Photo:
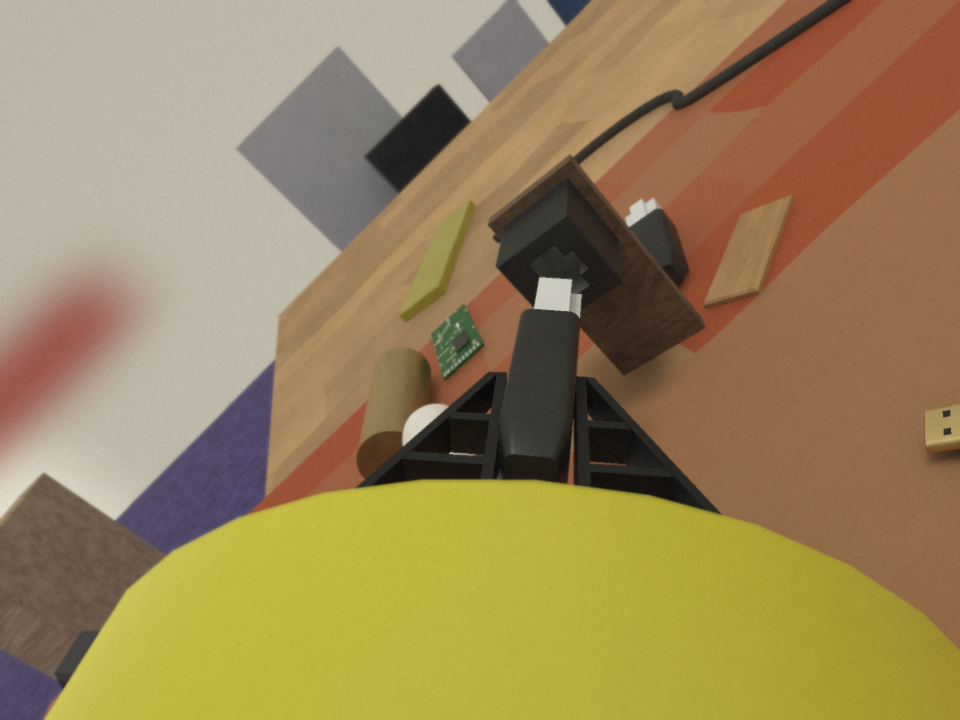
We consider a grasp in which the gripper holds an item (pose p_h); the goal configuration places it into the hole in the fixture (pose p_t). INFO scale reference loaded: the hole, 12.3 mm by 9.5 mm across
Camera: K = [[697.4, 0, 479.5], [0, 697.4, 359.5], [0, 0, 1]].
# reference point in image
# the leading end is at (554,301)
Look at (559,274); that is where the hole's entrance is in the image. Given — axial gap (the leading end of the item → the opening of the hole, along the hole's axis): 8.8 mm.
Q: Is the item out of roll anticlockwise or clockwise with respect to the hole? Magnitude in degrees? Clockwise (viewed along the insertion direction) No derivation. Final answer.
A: 41.5° clockwise

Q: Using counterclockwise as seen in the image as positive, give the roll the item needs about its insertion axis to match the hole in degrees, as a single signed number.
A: 41.5

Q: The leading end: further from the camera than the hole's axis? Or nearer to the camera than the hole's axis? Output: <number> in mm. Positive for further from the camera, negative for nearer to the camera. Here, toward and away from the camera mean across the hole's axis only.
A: 1.8

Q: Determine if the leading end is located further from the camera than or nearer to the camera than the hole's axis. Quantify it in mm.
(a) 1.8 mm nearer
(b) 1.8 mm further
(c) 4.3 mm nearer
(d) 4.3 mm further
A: b

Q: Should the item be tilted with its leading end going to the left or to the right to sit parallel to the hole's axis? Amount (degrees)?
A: 2.3° left

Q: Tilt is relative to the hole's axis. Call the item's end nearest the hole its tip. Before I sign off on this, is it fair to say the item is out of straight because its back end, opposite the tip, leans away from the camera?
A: Yes

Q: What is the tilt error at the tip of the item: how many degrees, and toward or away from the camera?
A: 2.3° toward the camera

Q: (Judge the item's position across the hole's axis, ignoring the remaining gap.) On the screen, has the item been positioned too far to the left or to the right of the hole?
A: It has been positioned too far to the left.

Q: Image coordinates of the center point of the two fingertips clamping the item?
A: (540,388)

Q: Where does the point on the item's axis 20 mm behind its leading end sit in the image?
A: (546,358)

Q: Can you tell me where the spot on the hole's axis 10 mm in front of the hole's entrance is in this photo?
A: (558,297)

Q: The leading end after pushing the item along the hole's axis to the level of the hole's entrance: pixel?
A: (555,282)

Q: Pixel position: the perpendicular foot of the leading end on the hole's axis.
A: (558,294)

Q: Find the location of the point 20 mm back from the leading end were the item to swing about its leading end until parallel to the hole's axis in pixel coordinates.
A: (551,355)
